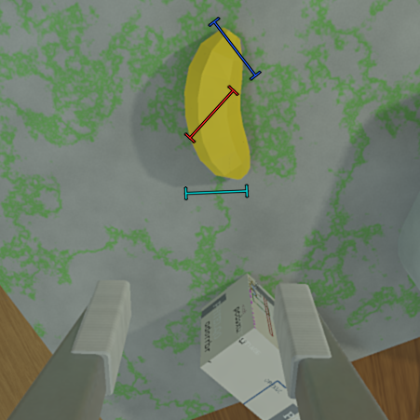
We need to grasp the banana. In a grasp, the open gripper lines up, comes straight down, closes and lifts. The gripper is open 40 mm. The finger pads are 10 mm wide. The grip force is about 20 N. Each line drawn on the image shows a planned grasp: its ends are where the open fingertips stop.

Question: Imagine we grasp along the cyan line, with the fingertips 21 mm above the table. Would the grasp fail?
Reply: Yes
